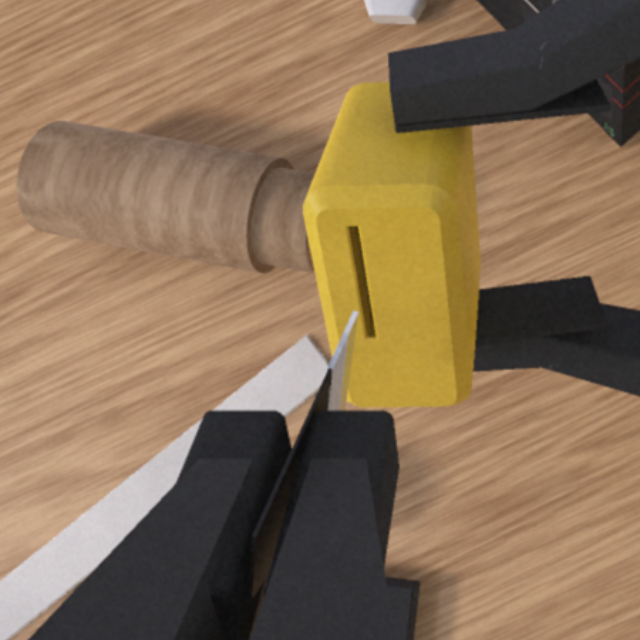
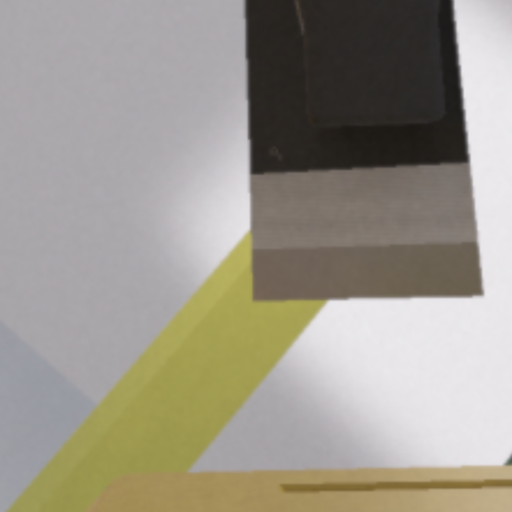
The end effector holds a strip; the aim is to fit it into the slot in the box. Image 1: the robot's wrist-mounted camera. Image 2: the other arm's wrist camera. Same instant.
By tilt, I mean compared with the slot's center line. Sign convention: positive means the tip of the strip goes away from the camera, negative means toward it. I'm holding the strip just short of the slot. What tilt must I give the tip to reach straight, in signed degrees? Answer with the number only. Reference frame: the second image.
7.2
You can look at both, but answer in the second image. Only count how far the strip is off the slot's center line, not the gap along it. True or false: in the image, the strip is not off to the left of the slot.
False
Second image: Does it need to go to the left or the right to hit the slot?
right
